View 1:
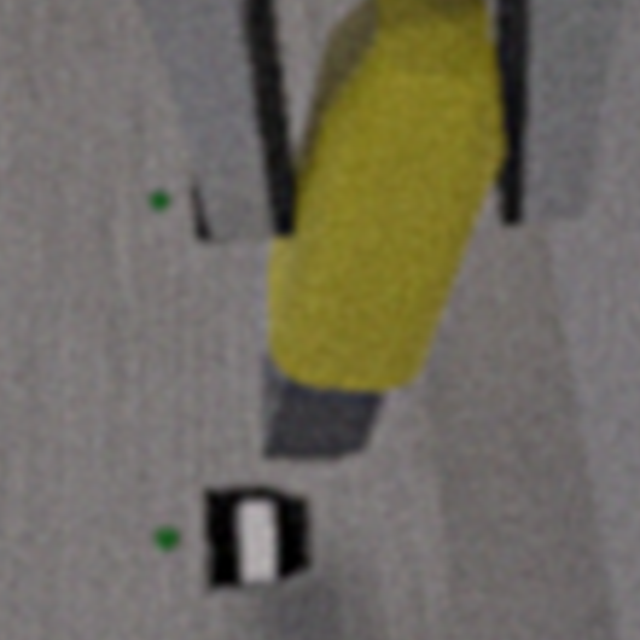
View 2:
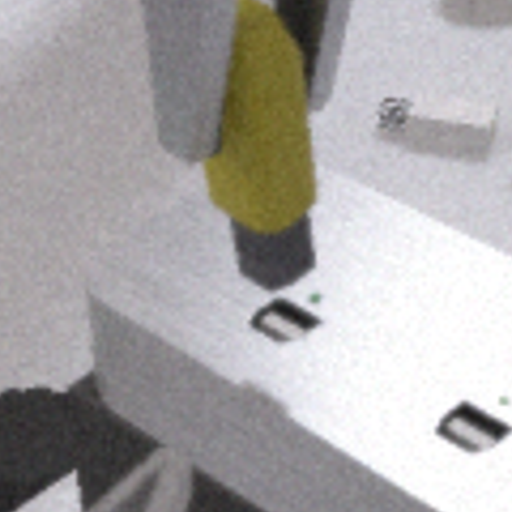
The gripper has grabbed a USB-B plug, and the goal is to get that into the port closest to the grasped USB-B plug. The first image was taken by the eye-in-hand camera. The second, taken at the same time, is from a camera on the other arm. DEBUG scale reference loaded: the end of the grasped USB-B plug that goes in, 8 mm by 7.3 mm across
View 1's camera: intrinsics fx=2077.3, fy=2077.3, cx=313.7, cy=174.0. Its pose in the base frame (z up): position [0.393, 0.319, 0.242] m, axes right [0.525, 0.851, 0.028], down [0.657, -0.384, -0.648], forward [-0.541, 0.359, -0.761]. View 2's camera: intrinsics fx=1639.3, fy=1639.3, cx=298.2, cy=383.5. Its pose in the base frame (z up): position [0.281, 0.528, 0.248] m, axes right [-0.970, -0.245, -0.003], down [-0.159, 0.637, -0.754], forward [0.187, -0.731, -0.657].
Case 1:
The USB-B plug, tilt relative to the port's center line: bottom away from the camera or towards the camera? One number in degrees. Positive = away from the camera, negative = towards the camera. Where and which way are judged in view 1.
0

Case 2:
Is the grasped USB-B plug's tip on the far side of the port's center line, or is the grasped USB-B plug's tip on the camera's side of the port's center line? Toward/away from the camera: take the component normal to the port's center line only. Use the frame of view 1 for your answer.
far side

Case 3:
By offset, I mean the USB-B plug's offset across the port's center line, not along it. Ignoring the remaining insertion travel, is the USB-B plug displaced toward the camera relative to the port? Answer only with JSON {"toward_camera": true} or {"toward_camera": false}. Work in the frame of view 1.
{"toward_camera": false}

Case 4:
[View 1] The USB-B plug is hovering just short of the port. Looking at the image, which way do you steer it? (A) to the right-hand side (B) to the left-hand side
B

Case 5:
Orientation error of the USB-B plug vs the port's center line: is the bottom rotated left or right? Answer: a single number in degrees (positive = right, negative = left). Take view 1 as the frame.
-8

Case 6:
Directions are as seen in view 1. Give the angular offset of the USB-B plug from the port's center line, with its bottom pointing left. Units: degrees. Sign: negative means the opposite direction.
8

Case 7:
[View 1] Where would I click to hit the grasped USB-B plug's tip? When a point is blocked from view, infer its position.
[312, 416]

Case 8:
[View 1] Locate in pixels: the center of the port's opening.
[258, 536]

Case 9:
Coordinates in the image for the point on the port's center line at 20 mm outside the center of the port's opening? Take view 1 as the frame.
[260, 380]

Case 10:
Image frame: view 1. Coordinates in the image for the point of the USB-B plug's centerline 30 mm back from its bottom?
[400, 135]

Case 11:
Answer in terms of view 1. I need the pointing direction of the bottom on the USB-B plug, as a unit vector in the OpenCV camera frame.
[-0.17, 0.64, 0.75]

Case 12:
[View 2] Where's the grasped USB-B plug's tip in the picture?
[275, 270]

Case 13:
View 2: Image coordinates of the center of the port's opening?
[282, 321]

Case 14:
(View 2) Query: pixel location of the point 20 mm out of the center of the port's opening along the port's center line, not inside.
[281, 199]

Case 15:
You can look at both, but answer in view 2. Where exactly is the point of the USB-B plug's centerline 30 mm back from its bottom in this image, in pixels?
[245, 81]

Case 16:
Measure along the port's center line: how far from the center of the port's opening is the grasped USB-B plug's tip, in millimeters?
12.0 mm

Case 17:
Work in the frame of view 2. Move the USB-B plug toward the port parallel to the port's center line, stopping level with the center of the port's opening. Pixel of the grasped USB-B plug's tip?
[276, 342]

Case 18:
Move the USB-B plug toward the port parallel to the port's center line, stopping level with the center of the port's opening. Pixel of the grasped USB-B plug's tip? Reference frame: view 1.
[307, 506]
